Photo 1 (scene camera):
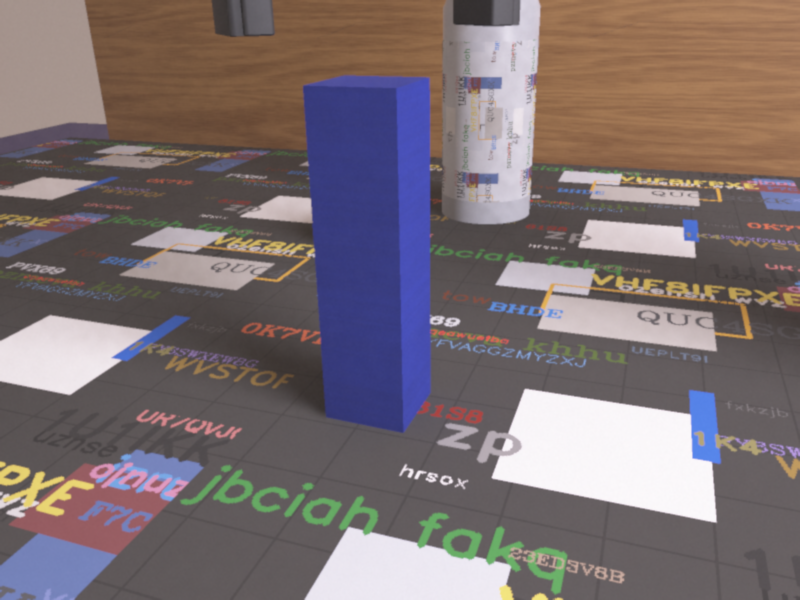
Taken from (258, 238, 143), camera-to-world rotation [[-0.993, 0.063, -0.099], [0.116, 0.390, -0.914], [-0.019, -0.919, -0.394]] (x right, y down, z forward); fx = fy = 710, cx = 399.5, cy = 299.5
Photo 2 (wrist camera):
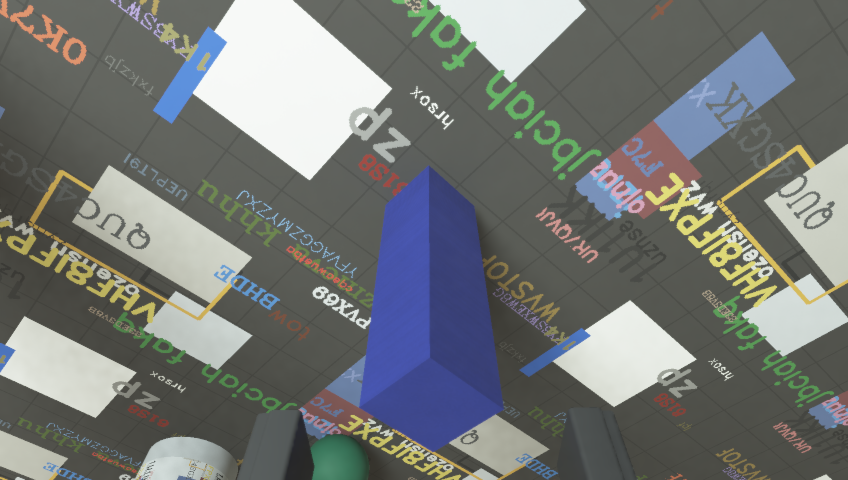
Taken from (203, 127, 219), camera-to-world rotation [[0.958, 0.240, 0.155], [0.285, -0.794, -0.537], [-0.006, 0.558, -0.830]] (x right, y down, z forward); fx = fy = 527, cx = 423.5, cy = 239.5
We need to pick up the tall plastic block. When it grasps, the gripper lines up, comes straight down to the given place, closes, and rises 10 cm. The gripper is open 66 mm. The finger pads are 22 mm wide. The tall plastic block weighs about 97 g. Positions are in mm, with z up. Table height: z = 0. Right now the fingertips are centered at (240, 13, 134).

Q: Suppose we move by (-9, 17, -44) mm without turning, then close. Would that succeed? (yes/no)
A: no

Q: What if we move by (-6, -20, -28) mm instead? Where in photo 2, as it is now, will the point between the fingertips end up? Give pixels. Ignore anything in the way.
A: (397, 396)

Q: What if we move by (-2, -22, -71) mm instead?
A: (410, 315)
